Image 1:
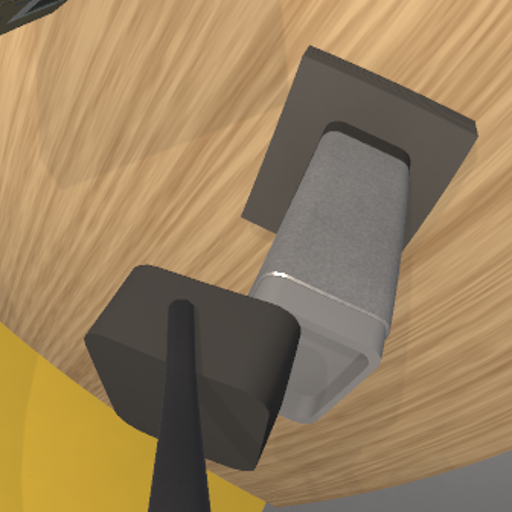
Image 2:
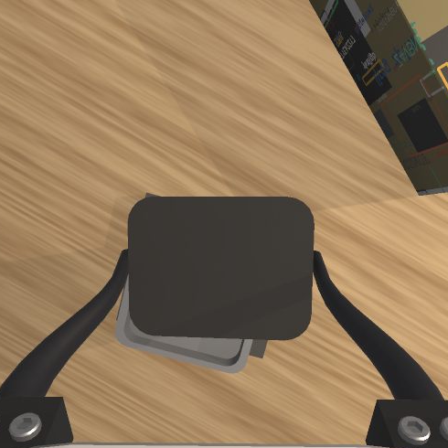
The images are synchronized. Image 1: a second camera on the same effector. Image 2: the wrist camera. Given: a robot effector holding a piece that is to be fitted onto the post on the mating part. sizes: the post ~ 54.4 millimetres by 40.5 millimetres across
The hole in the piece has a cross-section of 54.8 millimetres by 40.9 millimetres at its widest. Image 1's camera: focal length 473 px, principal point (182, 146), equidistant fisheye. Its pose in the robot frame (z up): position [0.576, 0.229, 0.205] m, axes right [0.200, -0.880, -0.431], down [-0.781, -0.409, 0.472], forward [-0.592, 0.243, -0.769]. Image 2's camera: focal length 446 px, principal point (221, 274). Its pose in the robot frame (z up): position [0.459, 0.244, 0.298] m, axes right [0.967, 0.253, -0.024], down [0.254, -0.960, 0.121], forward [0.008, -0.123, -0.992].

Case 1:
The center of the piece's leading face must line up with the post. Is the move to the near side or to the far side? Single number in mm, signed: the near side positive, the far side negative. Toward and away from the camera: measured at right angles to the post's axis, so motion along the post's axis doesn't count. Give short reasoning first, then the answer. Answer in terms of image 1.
Image 1: leading end at (213, 348), post at (286, 372)
Image 2: leading end at (225, 262), post at (189, 312)
Let g be the gap along the axis, d the offset away from image 1's camera, and s the offset to the right in image 1
s ≈ -22.7 mm
In image 1 it looks 0.4 mm out along the axis: 0.84 g + 0.54 d + 0.05 s = 0.4
In image 2 it looks 4.4 mm across the axis (right is positive): -0.96 d + 0.27 s = 4.4
Solving: g = 8.9 mm, d = -11.0 mm
=> -11.0
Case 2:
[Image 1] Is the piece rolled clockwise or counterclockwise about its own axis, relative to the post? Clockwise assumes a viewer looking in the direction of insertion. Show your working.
Across its leading end, its midline runs from (141, 321) to (290, 373)
Matched to the post, that would run from (141, 311) to (286, 381)
So it's rolled about 14° counterclockwise
=> Counterclockwise
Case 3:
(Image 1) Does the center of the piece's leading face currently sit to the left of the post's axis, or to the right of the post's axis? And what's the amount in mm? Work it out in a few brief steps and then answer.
Leading end at (213, 348), post at (286, 372)
Gap along the axis ≈ 8.7 mm
Pushed straight on, it lands at (224, 325)
Its miss has a component of 75.7 px left
Scale that way ≈ 3.33 px/mm
Offset = 75.7 / 3.33 = 22.7 mm
=> Left, 22.7 mm
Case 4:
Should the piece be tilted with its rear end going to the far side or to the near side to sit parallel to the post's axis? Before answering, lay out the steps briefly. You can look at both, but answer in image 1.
If it were straight, the piece would be seen about 58° from end-on
It's seen about 63° from end-on
Its rear end leans 63 - 58 = 5° to the far side, so its leading end points to the near side
=> Near side
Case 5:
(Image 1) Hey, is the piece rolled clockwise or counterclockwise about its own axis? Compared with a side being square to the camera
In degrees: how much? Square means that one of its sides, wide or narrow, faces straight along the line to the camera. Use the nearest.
Counterclockwise, 13 deg
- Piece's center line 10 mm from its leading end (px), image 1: (198, 376)
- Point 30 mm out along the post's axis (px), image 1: (251, 456)
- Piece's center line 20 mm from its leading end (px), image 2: (219, 267)
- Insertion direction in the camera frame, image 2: [0.02, -0.12, 0.99]
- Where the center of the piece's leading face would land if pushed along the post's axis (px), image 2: (225, 260)
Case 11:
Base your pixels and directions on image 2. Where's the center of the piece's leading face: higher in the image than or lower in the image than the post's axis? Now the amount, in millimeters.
Higher, 20.8 mm
